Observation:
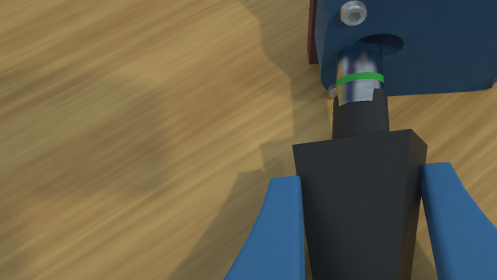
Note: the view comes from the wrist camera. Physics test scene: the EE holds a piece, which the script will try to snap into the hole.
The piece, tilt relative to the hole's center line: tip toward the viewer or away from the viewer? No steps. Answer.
toward
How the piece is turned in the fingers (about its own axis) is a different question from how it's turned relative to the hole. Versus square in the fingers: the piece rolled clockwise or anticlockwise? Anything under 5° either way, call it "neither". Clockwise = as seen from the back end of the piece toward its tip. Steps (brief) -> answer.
Across its tip, its midline runs from (338, 56) to (380, 47)
Square in the fingers, that would run from (336, 52) to (381, 51)
So it's rolled about 23° anticlockwise
Final answer: anticlockwise
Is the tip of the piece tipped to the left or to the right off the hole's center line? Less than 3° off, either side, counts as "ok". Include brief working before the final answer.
Tip at (359, 52)
50 mm back along its center line: (361, 258)
If it were straight, that would be at (397, 252)
The difference has a component of 39.2 px to the left
At about 4.63 px/mm, that's 39.2 / 4.63 = 8.5 mm
Its back end leans asin(8.5 / 50) = 10° that way, so its tip points to the right
Final answer: right
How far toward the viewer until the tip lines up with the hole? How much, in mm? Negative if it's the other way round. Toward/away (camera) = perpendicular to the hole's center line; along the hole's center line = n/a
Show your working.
Tip at (359, 52), hole at (378, 47)
Gap along the axis ≈ 1.4 mm
Pushed straight in, it lands at (358, 47)
Its miss has a component of 4.3 px toward the viewer
Scale that way ≈ 2.59 px/mm
Offset = 4.3 / 2.59 = 1.7 mm
Final answer: -1.7
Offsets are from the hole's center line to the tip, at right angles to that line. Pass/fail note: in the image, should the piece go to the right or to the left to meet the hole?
To the right
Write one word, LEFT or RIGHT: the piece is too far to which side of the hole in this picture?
LEFT
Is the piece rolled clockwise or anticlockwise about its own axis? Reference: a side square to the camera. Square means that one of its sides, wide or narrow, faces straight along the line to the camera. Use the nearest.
anticlockwise
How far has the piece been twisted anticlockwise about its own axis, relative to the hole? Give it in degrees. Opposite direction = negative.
33
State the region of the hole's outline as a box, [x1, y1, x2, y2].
[352, 34, 403, 58]
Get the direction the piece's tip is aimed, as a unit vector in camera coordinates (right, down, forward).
[-0.01, -0.99, 0.16]
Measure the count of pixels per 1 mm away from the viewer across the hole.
2.6
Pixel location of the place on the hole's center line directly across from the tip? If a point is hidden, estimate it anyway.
(379, 51)
